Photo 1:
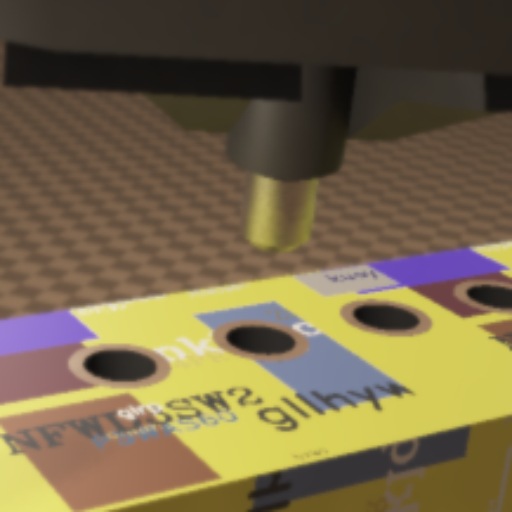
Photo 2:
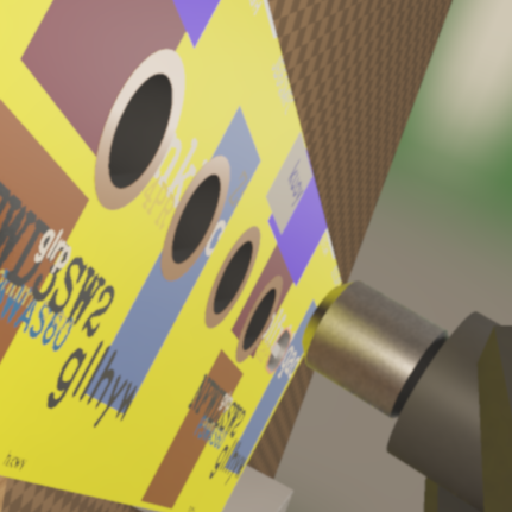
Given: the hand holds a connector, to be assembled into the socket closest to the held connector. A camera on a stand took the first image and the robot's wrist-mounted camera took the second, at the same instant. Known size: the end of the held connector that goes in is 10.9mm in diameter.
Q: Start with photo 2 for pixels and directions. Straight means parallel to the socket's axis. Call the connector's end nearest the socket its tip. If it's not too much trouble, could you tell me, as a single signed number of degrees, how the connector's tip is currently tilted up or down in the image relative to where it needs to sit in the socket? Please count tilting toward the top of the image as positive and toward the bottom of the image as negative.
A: +5°

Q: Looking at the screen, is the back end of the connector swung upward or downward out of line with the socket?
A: downward

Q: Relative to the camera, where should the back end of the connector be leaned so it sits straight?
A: Away from the camera

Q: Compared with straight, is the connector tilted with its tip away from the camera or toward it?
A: It's tilted with its tip away from the camera.

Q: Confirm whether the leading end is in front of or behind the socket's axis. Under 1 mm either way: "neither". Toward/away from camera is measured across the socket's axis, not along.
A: in front

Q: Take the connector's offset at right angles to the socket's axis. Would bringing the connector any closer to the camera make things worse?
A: Yes

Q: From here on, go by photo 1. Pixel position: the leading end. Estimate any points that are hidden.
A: (273,240)

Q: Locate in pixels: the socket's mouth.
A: (260,340)

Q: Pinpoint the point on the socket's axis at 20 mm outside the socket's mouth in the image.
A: (272,223)

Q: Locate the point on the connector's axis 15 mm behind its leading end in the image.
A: (284,149)

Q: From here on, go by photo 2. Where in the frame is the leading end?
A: (321,316)

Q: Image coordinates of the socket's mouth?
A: (196,219)

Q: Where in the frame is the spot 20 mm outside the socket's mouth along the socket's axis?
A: (349,290)

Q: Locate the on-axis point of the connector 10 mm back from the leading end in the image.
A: (400,363)

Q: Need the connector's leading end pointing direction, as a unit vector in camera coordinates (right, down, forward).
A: [-0.79, -0.52, 0.34]

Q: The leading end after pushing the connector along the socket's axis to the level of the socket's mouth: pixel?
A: (173,246)

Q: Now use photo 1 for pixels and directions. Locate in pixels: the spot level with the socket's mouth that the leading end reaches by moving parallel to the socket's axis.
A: (262,353)

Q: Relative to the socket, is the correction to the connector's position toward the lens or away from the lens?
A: Away from the lens

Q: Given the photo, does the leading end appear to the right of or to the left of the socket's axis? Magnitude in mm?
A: 0 mm
